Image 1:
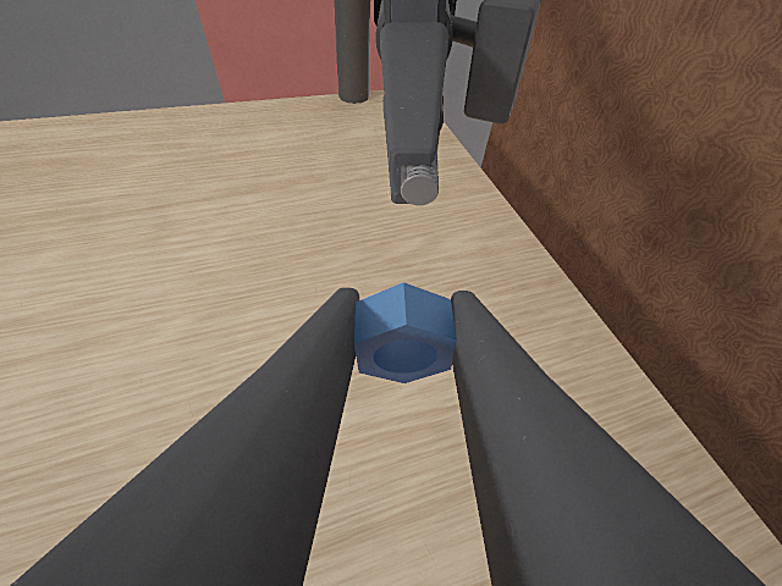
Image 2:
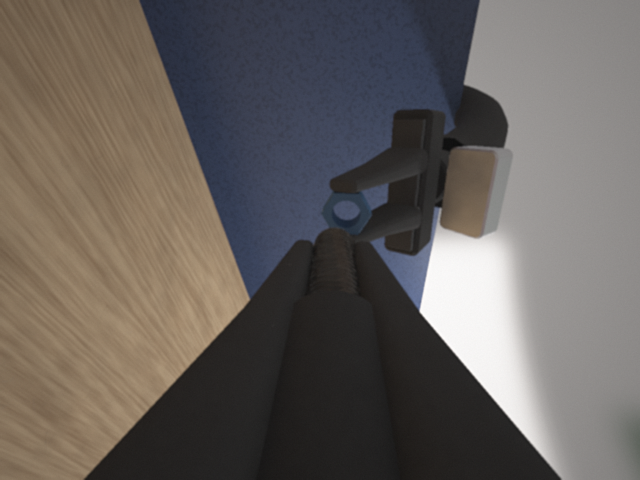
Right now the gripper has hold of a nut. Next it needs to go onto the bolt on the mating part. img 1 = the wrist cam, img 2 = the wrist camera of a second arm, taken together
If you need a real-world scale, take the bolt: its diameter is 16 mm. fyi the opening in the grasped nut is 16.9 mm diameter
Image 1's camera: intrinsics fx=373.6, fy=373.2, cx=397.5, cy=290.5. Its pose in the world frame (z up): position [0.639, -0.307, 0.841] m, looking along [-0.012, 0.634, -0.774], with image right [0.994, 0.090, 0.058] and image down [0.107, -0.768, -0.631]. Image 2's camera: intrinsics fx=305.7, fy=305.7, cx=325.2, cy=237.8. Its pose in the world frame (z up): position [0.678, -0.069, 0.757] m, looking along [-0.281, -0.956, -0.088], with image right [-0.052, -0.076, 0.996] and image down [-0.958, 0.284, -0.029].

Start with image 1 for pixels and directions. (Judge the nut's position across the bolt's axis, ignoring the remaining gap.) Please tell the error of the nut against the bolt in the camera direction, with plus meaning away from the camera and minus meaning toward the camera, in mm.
-6.7 mm
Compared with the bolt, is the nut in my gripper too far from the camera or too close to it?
It's too close to the camera.
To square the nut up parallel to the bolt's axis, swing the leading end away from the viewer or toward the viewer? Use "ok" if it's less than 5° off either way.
ok
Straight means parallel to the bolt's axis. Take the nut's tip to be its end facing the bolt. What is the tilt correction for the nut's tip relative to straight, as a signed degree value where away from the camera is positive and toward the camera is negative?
-3.7°
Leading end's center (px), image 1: (402, 316)
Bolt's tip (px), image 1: (419, 191)
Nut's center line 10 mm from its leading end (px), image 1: (404, 345)
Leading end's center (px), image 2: (346, 214)
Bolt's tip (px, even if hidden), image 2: (334, 246)
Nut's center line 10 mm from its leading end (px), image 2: (346, 209)
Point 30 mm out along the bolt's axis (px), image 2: (334, 223)
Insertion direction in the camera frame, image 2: [-0.03, 0.34, -0.94]
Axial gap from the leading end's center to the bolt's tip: 64.5 mm
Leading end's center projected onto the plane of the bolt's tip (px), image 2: (351, 259)
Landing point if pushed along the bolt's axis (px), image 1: (407, 177)
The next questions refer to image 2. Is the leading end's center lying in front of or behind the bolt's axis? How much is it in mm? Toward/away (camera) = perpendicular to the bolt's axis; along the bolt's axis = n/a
5.7 mm behind
